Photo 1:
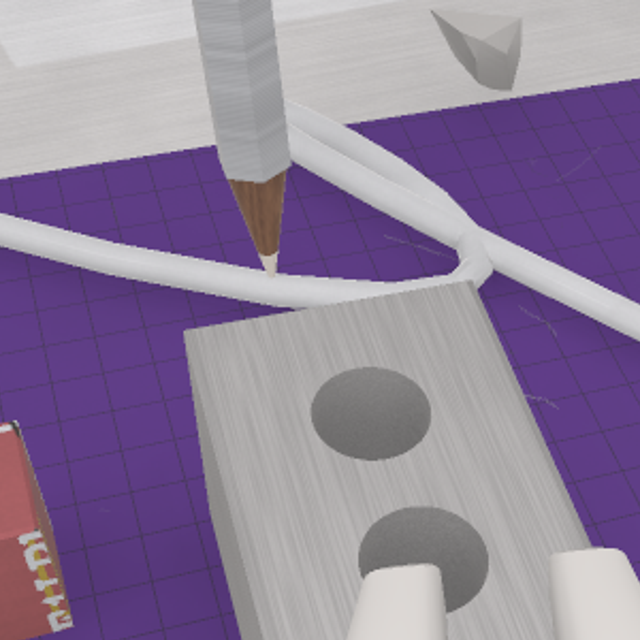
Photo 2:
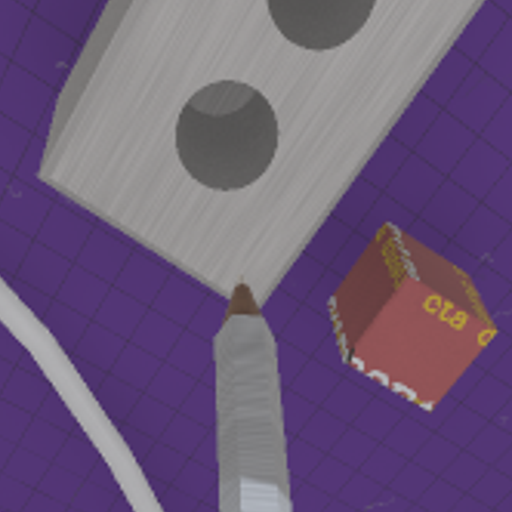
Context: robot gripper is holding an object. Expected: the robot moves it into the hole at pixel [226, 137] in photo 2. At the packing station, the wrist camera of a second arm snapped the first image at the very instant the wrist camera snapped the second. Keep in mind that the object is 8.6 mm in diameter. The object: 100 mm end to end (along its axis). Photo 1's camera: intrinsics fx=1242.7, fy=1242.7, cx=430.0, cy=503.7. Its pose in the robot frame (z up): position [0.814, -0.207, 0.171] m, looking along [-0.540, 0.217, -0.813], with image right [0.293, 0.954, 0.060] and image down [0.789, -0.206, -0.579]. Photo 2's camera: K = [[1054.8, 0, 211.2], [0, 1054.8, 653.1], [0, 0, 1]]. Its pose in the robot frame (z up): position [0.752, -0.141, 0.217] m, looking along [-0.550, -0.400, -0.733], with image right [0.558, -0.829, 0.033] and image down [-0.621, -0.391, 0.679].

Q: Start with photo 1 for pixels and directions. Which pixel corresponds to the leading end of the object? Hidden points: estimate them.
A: (271, 275)

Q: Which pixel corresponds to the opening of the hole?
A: (371, 412)

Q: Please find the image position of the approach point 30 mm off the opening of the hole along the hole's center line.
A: (377, 240)

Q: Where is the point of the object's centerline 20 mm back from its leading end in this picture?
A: (251, 135)

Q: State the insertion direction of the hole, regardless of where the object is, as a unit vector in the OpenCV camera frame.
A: [-0.06, 0.58, 0.81]

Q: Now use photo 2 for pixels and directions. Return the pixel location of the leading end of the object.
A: (240, 277)

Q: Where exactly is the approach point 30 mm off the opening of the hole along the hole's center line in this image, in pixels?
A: (236, 210)

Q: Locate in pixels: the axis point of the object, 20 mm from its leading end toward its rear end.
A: (245, 352)

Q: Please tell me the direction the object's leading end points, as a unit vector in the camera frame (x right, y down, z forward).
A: [-0.02, -0.76, 0.65]

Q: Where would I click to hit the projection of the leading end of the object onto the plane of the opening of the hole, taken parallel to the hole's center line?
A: (235, 237)

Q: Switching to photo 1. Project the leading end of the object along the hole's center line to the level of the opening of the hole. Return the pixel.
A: (276, 360)

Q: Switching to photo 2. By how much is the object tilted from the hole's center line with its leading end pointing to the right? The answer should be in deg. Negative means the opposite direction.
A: 2

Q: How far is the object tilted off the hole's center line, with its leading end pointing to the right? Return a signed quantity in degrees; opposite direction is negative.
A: 2

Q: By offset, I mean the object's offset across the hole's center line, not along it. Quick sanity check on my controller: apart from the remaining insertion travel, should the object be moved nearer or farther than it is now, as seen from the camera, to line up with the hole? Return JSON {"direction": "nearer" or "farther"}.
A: {"direction": "nearer"}

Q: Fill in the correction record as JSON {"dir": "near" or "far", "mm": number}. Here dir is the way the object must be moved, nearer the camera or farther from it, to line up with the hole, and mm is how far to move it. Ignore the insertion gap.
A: {"dir": "near", "mm": 15.4}

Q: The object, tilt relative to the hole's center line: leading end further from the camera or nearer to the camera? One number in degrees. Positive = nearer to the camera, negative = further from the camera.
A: 6

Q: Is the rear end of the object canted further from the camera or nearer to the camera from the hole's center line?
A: further
